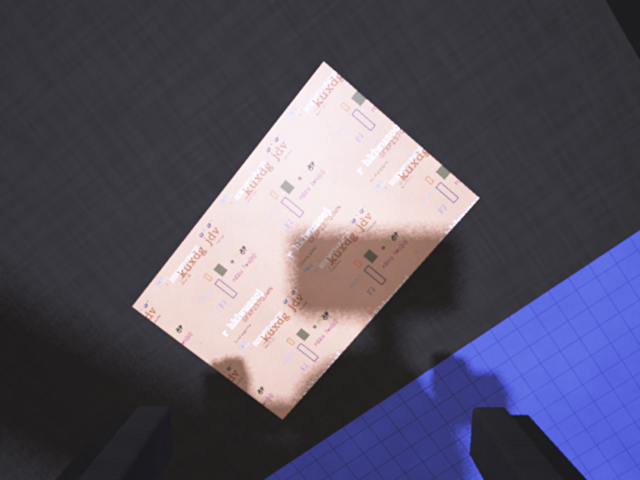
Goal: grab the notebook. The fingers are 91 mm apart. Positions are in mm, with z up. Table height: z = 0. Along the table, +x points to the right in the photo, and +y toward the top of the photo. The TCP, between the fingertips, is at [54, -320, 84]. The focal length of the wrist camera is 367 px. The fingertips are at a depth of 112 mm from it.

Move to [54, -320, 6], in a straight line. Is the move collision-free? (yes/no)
no
